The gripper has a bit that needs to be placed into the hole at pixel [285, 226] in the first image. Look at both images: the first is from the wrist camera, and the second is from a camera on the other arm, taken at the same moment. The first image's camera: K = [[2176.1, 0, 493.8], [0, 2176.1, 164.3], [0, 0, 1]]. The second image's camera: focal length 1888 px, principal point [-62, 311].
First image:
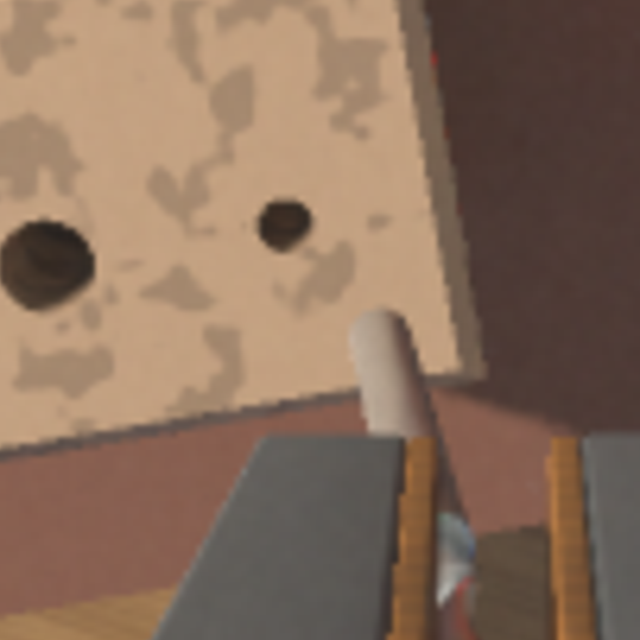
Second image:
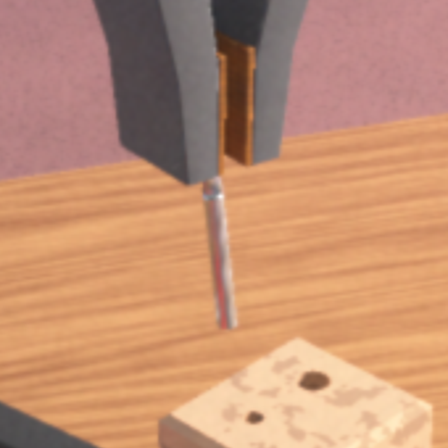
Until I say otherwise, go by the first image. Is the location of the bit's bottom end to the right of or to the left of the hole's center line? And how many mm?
5.3 mm right
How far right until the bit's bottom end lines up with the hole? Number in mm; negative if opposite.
-5.3
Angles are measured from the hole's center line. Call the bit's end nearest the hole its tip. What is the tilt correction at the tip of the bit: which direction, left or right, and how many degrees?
Right, 5°
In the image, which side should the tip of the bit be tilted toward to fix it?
Right
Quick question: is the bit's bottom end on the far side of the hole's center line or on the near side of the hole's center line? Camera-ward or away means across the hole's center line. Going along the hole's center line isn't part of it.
near side
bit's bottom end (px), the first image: [379, 335]
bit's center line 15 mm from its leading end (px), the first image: [411, 455]
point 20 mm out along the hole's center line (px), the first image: [272, 342]
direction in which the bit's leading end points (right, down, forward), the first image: [-0.14, -0.27, 0.95]
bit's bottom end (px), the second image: [227, 325]
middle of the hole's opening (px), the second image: [253, 417]
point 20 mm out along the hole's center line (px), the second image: [252, 315]
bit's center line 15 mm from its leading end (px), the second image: [218, 246]
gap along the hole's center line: 20.5 mm
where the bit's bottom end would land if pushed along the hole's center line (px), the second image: [229, 430]
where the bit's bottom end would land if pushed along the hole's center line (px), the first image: [376, 217]
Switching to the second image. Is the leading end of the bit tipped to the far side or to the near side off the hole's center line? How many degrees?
2 degrees to the far side
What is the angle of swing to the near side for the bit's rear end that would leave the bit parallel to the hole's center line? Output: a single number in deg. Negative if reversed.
-2
